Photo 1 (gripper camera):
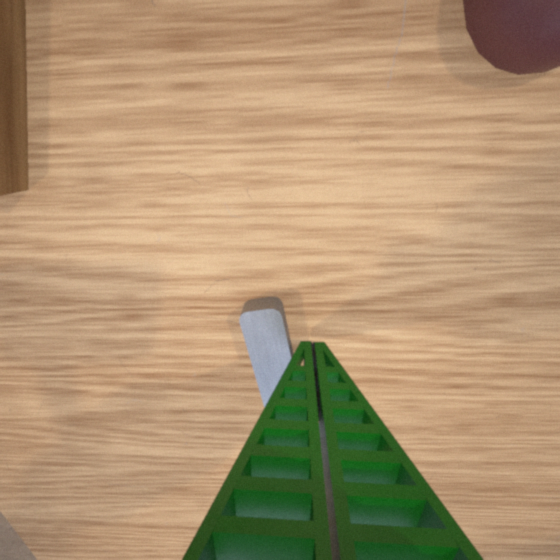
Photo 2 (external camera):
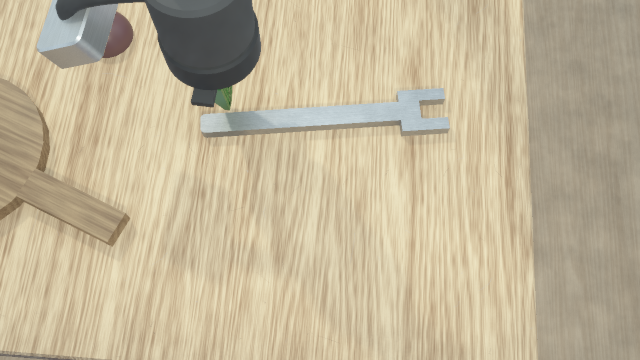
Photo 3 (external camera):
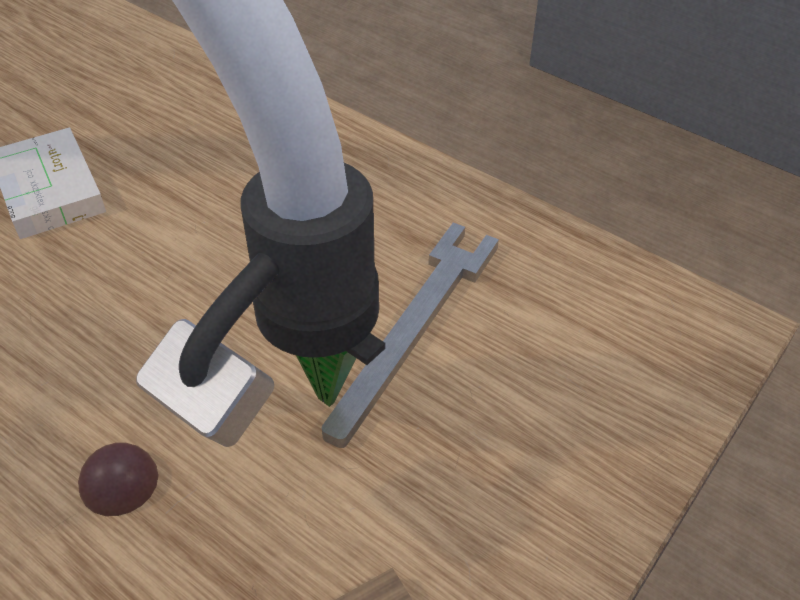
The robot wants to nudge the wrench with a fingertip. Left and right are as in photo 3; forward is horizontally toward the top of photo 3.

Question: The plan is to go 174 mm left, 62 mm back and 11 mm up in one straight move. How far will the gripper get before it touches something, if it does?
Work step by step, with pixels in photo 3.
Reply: Path of the gripper's tip: (326, 400) to (14, 477)
Height above the table: 6 mm to 17 mm
After 114 mm, a finger hits the dome at (141, 450).
Answer: About 114 mm
